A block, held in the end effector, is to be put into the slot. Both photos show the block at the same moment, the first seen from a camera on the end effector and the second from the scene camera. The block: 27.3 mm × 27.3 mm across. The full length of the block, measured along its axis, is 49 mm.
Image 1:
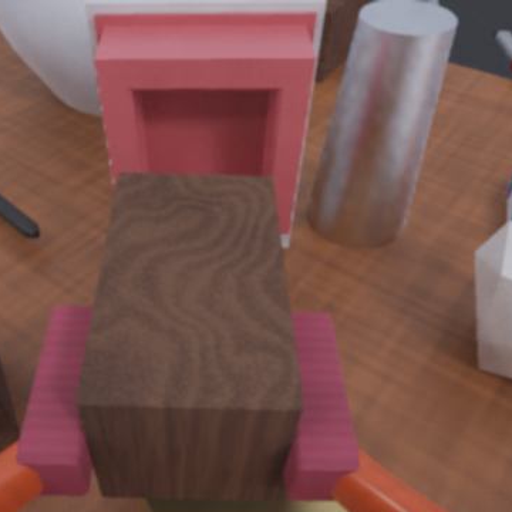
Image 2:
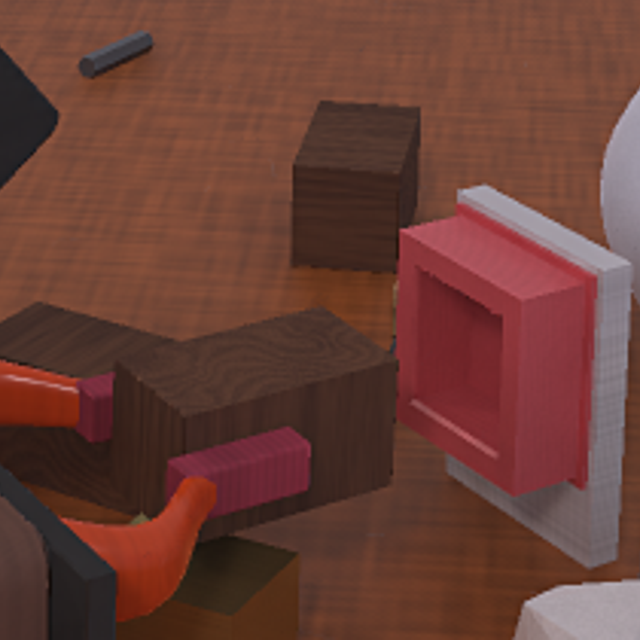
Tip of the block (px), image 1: (194, 234)
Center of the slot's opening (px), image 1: (204, 158)
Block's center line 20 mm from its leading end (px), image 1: (192, 308)
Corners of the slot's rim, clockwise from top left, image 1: (131, 93), (278, 92), (265, 213), (144, 213)
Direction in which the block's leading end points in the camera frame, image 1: [0.01, -0.77, 0.64]
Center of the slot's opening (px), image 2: (455, 360)
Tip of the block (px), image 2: (357, 394)
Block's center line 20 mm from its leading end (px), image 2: (273, 417)
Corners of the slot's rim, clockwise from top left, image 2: (416, 269), (500, 319), (495, 454), (411, 400)
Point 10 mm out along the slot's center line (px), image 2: (415, 371)
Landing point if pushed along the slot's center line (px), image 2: (448, 369)
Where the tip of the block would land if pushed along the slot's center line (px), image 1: (196, 169)

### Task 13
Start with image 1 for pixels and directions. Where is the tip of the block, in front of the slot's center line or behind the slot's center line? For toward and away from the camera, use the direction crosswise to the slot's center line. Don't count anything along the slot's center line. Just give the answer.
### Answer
Behind

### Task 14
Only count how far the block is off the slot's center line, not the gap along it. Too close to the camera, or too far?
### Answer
Too far.

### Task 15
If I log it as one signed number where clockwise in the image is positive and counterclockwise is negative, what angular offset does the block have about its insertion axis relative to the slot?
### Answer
2°

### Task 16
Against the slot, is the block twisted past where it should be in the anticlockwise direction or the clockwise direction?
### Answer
clockwise

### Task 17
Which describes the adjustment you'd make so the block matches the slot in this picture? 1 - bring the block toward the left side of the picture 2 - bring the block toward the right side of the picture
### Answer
2

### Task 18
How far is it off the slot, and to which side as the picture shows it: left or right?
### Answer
1.9 mm to the left
